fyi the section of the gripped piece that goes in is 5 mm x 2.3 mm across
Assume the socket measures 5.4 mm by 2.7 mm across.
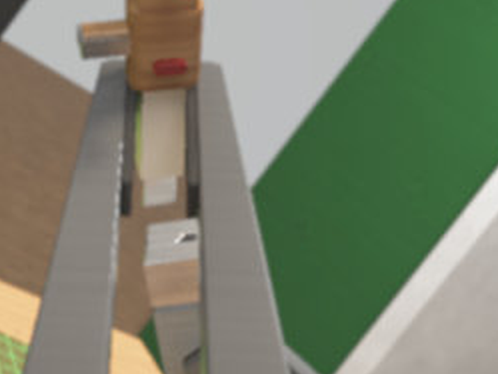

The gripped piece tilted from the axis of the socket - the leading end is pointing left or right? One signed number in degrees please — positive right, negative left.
-9

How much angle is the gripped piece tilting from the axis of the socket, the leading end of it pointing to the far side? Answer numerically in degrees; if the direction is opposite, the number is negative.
19

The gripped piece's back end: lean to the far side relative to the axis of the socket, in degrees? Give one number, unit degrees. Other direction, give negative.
-19

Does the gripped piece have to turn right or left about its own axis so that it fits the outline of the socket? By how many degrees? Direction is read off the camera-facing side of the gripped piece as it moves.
Can't tell exactly from this view: somewhere between 34 degrees left and 5 degrees left. I'd look again from closer, or from another side.

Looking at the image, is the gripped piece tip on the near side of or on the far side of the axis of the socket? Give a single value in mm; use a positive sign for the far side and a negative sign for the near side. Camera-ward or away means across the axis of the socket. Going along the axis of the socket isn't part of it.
1
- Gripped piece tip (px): (158, 199)
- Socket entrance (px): (194, 236)
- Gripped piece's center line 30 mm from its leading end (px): (163, 36)
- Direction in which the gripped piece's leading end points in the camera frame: [-0.01, 0.82, 0.57]
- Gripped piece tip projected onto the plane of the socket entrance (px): (165, 239)
